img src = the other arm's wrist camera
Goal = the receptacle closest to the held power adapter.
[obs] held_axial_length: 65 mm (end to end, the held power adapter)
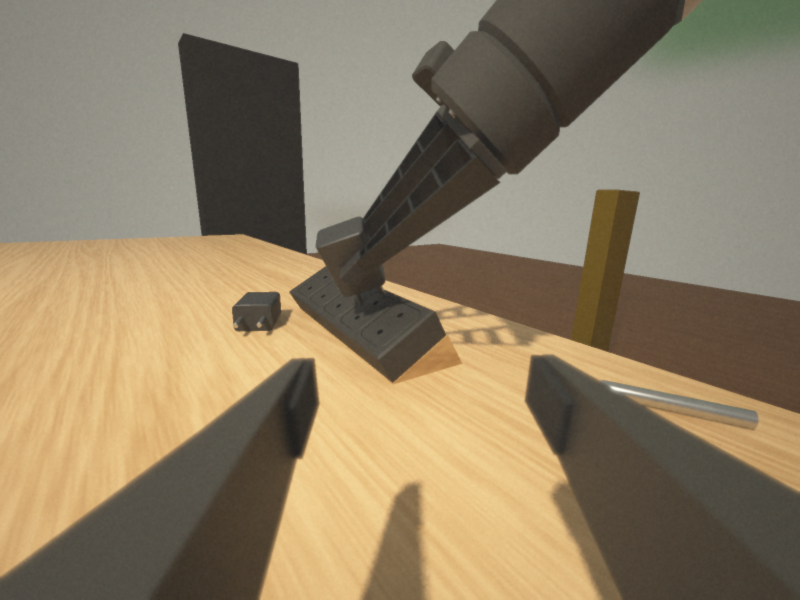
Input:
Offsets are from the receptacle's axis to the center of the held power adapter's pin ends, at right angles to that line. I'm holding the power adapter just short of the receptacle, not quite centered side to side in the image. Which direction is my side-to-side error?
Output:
Rightward.
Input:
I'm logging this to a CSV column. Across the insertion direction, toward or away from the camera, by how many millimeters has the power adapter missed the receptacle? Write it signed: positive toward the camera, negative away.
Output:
-5
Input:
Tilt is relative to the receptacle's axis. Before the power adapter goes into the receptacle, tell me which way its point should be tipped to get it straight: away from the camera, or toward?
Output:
Toward
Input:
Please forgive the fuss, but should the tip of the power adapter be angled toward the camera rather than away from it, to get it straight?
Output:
Yes
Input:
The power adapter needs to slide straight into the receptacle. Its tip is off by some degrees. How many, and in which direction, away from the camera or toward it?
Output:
9 degrees, away from the camera.
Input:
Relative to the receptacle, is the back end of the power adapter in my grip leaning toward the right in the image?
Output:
Yes
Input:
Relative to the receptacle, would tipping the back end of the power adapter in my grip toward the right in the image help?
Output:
No
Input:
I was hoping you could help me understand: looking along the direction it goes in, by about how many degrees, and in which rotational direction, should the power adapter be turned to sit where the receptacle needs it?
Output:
33° counterclockwise
